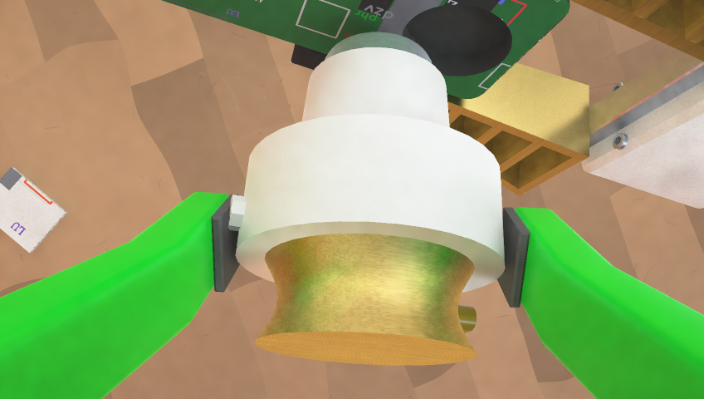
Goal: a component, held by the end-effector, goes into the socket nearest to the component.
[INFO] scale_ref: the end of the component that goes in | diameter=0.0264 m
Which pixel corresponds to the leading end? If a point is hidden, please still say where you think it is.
(378, 66)

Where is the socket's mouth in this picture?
(455, 43)

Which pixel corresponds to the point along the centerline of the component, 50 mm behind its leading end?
(368, 265)

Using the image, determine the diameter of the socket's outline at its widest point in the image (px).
111 px

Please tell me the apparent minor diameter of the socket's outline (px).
71 px

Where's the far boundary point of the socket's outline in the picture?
(448, 75)

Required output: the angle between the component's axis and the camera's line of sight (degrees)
54°

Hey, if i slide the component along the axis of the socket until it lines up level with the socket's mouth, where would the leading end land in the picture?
(382, 36)

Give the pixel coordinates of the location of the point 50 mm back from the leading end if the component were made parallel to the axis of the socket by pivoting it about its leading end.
(347, 264)

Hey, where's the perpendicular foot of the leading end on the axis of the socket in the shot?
(452, 74)

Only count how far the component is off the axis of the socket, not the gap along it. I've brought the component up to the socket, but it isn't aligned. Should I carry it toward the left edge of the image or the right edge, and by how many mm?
The right edge, 18.0 mm

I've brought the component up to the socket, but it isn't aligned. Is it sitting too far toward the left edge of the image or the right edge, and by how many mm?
The left edge, 18.0 mm

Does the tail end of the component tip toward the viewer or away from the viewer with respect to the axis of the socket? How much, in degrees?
0°

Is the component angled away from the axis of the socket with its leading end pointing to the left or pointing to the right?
left

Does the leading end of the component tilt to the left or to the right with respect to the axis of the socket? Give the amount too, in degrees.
left, 5°
